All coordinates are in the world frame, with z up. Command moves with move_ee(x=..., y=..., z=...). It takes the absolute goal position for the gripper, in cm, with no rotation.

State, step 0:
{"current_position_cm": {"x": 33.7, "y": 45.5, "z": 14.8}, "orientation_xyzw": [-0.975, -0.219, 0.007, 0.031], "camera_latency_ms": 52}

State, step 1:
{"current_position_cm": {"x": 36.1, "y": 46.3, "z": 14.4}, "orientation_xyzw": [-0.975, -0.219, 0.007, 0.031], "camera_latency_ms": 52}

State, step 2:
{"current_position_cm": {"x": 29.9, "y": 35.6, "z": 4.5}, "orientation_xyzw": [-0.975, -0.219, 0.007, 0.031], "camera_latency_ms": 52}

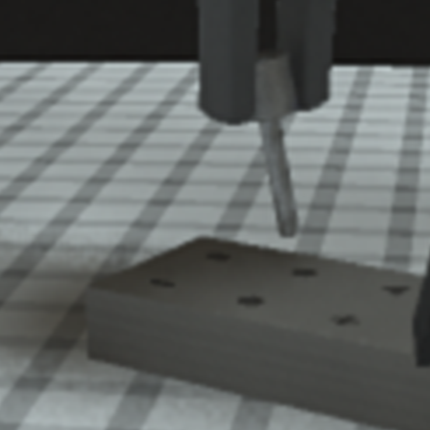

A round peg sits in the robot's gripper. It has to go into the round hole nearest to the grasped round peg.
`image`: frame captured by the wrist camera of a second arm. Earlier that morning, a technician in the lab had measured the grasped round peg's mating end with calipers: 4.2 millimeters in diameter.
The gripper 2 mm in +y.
move_ee(x=29.9, y=35.8, z=4.5)
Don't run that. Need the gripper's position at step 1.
{"x": 36.1, "y": 46.3, "z": 14.4}
